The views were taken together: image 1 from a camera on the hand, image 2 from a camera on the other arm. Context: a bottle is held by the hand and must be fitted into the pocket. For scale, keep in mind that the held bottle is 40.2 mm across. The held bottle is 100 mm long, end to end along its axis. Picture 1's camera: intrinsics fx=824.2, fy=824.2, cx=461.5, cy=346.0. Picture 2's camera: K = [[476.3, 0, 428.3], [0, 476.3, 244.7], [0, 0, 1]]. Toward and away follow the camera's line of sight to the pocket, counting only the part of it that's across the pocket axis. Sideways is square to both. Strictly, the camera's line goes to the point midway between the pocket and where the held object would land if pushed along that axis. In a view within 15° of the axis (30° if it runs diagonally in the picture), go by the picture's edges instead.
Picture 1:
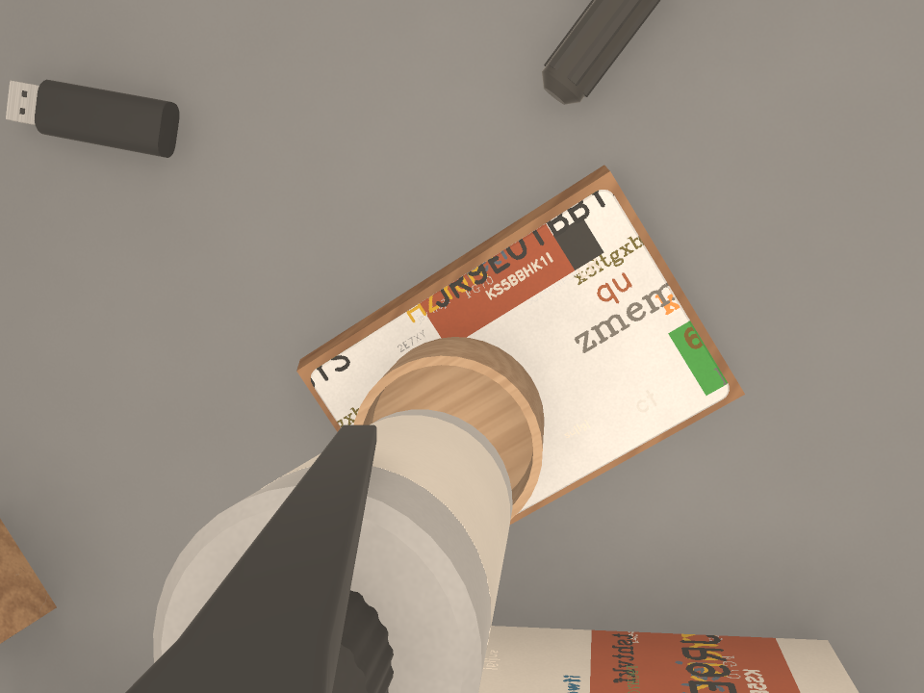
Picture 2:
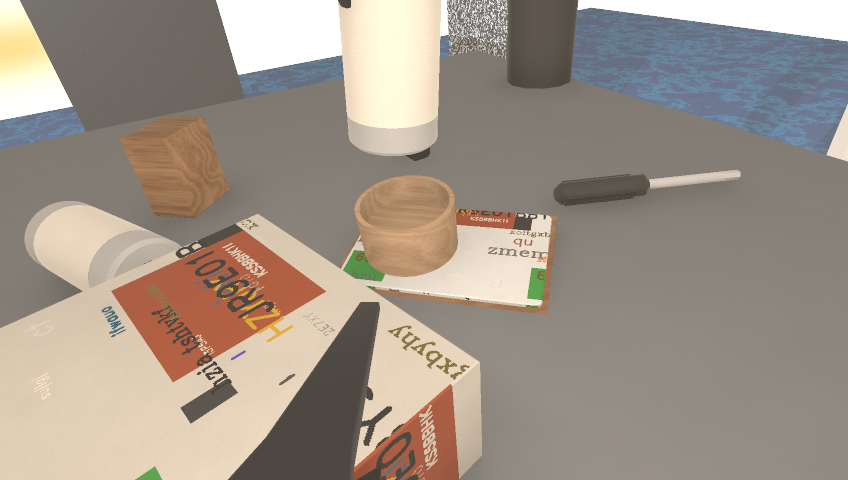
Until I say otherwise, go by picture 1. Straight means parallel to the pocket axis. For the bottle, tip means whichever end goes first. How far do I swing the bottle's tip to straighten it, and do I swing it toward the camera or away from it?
8°, toward the camera
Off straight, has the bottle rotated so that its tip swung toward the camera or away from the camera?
Away from the camera
